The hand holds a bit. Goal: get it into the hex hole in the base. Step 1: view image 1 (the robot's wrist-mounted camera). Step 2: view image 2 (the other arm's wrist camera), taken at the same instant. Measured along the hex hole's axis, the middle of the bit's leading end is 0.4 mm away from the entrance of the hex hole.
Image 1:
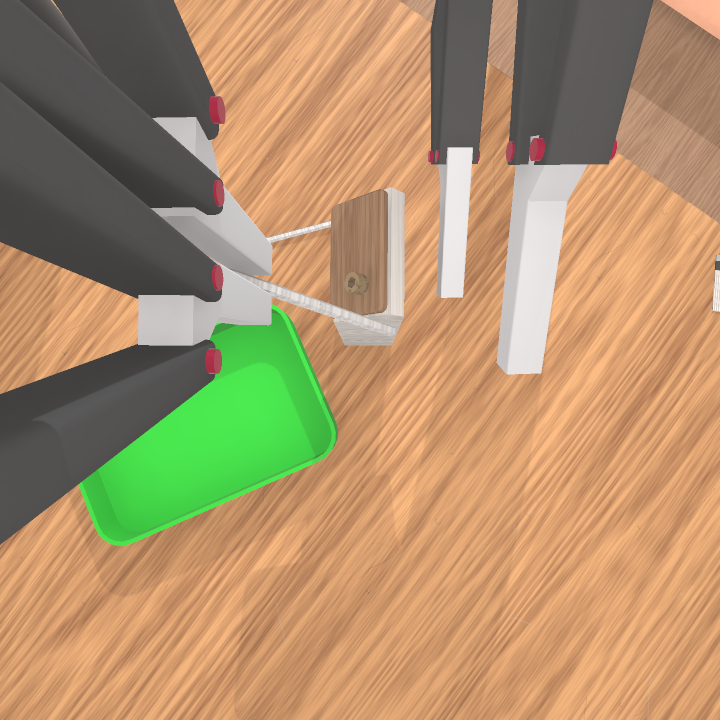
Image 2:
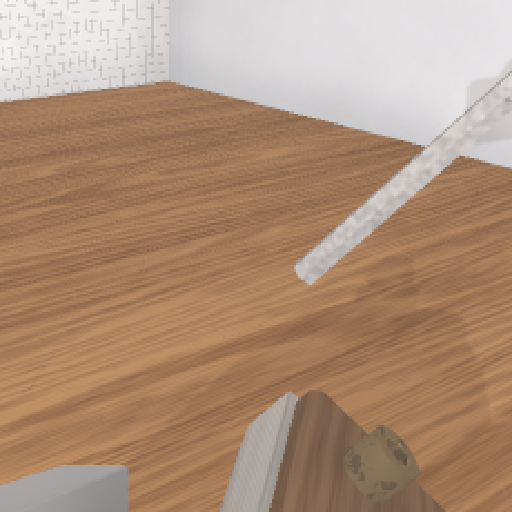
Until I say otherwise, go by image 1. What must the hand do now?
Swing the bit's rear end 6.8° down in the image, pivoting on its tip. Turn it 2.5° counterclockwise, as seen from its rear end. Shift the bit 15.6 mm up in the image and 26.9 mm away from the camera. Then push it straight in.
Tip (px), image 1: (391, 331)
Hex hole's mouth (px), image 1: (351, 282)
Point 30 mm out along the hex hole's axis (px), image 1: (293, 268)
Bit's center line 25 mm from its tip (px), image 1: (345, 315)
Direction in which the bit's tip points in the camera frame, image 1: [0.67, 0.18, 0.72]
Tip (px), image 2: (302, 274)
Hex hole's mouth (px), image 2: (398, 451)
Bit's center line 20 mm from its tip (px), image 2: (402, 186)
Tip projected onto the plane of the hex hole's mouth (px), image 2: (301, 276)
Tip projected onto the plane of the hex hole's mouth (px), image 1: (392, 331)
